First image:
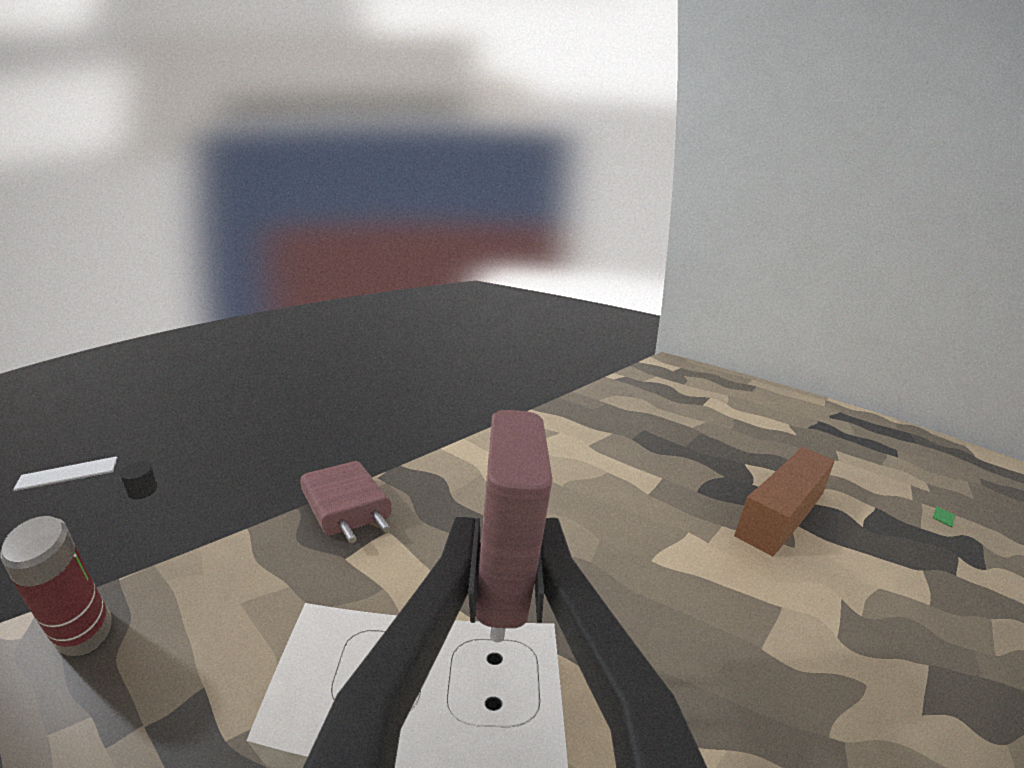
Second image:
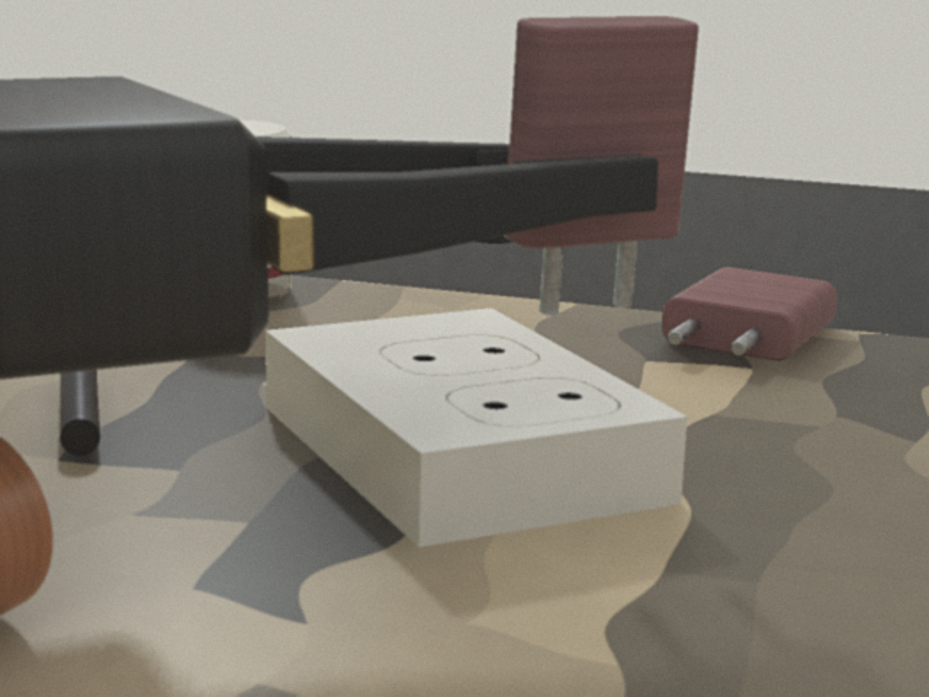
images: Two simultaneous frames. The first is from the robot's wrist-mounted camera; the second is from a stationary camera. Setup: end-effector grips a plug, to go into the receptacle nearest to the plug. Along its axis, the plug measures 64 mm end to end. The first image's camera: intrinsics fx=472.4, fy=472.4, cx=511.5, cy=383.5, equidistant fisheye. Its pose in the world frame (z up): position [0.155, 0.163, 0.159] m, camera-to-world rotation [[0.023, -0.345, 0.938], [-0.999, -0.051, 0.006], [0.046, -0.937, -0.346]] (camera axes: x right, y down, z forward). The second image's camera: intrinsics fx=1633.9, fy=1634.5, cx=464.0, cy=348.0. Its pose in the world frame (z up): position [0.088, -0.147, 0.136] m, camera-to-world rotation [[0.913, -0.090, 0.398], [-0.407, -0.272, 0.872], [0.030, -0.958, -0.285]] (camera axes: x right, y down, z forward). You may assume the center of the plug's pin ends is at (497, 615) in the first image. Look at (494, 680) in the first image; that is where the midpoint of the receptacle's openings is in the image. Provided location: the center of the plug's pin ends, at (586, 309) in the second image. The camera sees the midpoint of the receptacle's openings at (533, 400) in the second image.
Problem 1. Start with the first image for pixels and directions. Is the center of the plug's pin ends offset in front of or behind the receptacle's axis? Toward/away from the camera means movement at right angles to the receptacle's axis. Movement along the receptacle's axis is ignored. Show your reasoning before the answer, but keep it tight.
The first image: tip at (497, 615), receptacle at (494, 680)
The second image: tip at (586, 309), receptacle at (533, 400)
Let g be the gap along the axis, d the offset away from the first image's camera, and s the offset to the right in the first image
s ≈ 0.2 mm
In the first image it looks 21.5 mm out along the axis: 0.56 g + 0.83 d = 21.5
In the second image it looks 21.0 mm out along the axis: 0.95 g + 0.15 d - 0.28 s = 21.0
Solving: g = 20.2 mm, d = 12.3 mm
Answer: Behind
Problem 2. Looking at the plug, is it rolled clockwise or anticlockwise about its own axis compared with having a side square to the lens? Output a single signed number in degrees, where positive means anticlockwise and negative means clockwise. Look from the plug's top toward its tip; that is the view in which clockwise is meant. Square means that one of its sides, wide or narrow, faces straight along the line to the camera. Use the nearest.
4
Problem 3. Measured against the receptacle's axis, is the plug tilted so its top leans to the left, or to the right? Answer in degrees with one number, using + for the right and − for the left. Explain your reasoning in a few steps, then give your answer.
Tip at (497, 615)
50 mm back along its center line: (513, 489)
If it were straight, that would be at (503, 488)
The difference has a component of 10.3 px to the right
At about 3.82 px/mm, that's 10.3 / 3.82 = 2.7 mm
Its top leans asin(2.7 / 50) = 3° that way, so its tip points to the left
Answer: 3
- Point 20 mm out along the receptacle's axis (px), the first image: (495, 645)
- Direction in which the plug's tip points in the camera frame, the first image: [-0.10, 0.93, 0.35]
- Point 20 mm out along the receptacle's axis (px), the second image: (536, 315)
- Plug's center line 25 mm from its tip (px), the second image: (594, 201)
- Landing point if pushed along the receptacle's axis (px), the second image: (581, 395)
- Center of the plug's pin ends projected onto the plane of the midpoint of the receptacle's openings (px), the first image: (496, 652)
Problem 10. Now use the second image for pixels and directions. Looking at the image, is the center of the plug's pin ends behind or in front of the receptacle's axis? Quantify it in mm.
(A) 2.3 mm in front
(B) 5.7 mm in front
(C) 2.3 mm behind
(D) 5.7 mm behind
D
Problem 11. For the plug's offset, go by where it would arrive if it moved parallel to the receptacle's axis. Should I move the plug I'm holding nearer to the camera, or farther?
I should move it nearer.
